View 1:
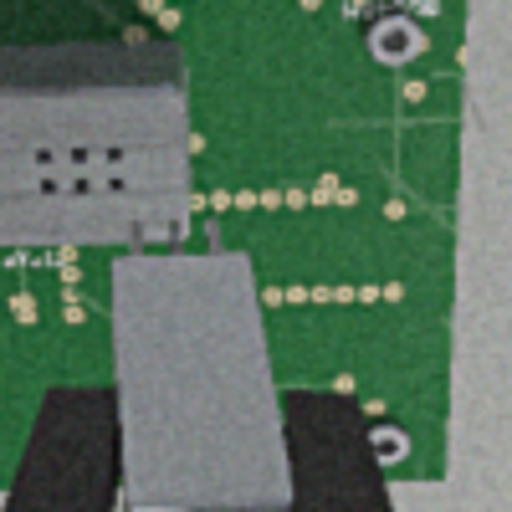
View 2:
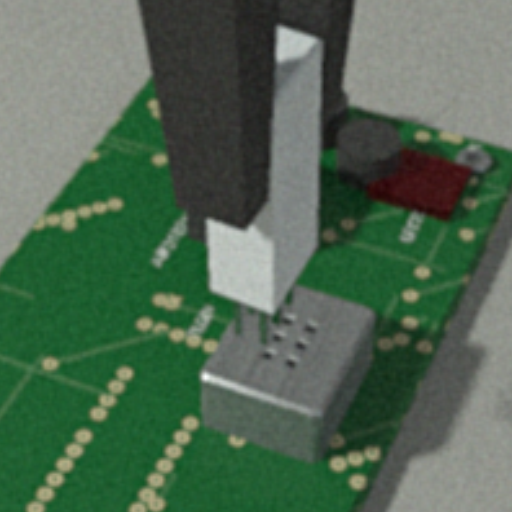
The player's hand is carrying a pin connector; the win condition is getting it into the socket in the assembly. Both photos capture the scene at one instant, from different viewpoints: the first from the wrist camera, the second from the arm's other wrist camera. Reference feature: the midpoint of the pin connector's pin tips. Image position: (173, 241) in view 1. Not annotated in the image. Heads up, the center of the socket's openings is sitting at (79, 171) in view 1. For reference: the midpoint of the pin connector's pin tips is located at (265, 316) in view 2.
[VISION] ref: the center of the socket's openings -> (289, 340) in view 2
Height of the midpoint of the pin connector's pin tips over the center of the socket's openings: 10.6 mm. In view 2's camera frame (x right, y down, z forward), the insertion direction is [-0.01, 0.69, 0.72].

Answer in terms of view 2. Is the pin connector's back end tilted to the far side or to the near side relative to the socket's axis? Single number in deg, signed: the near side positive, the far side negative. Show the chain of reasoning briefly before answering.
Leading end at (265, 316)
10 mm back along its center line: (264, 246)
If it were straight, that would be at (265, 238)
The difference has a component of 6.9 px to the near side
At about 7.98 px/mm, that's 6.9 / 7.98 = 0.9 mm
Its back end leans asin(0.9 / 10) = 5° that way, so its leading end points to the far side
Final answer: 5
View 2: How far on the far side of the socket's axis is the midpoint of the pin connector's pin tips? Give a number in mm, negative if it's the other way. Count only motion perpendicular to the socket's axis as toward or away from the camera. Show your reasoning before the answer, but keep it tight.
View 2: leading end at (265, 316), socket at (289, 340)
View 1: leading end at (173, 241), socket at (79, 171)
Let g be the gap along the axis, d the offset away from view 2's camera, and s the offset to the right in view 2
s ≈ -2.4 mm
In view 2 it looks 2.1 mm out along the axis: 0.67 g + 0.74 d + 0.01 s = 2.1
In view 1 it looks 6.9 mm across the axis (right is positive): -0.83 d - 0.56 s = 6.9
Solving: g = 10.6 mm, d = -6.7 mm
Final answer: -6.7
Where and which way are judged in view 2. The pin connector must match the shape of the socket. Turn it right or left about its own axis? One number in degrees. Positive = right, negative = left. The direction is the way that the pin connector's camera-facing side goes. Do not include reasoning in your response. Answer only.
3
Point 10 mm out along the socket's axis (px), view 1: (69, 243)
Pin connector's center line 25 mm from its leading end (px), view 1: (200, 470)
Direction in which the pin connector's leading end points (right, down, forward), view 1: [-0.08, -0.51, 0.85]
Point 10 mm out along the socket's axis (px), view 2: (291, 270)
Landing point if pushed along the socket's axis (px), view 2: (264, 391)
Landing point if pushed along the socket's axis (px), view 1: (177, 163)
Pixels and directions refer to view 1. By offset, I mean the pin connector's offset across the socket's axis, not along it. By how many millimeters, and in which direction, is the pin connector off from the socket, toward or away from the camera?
1.4 mm toward the camera
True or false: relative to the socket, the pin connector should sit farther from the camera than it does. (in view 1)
True
